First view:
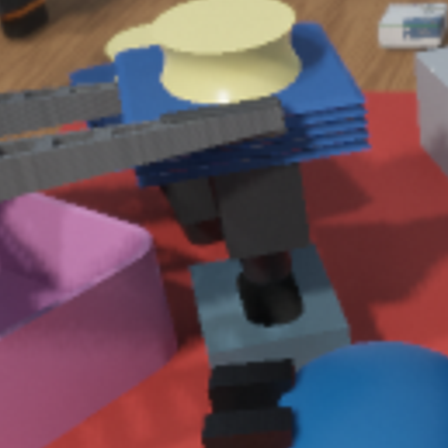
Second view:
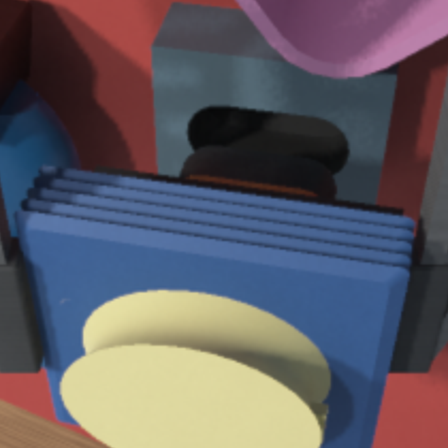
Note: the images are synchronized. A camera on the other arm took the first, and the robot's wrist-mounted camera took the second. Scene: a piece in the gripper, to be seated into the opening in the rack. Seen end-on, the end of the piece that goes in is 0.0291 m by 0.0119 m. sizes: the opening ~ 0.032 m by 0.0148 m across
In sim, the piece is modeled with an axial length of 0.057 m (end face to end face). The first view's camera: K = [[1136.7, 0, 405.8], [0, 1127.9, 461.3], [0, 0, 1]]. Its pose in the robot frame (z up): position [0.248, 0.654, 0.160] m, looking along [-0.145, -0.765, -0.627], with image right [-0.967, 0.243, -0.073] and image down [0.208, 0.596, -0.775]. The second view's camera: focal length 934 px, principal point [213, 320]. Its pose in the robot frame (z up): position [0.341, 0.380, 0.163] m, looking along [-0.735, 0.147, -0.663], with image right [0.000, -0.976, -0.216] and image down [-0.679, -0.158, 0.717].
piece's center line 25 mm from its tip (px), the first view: [246, 161]
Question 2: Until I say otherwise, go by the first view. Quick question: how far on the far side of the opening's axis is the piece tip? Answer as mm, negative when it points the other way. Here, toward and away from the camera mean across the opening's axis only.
1
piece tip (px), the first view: [262, 256]
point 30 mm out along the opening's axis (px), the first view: [250, 183]
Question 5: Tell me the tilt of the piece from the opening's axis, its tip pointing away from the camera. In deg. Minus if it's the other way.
0
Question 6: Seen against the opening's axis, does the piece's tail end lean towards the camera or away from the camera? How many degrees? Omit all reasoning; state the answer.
0 deg
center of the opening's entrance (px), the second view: [267, 143]
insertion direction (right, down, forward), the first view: [0.07, 0.78, 0.63]
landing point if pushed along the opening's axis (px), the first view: [269, 292]
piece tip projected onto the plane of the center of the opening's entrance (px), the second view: [270, 143]
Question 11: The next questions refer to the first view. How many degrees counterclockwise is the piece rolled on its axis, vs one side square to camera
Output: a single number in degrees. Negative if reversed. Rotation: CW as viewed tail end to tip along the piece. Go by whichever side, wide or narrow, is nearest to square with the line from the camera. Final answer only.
4
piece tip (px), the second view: [260, 176]
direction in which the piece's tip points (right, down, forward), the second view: [0.22, -0.72, 0.66]
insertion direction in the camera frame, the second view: [0.22, -0.72, 0.66]
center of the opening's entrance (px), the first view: [269, 293]
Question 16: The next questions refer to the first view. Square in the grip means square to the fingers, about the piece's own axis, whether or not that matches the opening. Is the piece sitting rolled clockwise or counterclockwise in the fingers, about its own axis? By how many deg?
0 deg
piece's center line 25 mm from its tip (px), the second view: [232, 267]
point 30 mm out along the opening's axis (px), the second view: [236, 246]
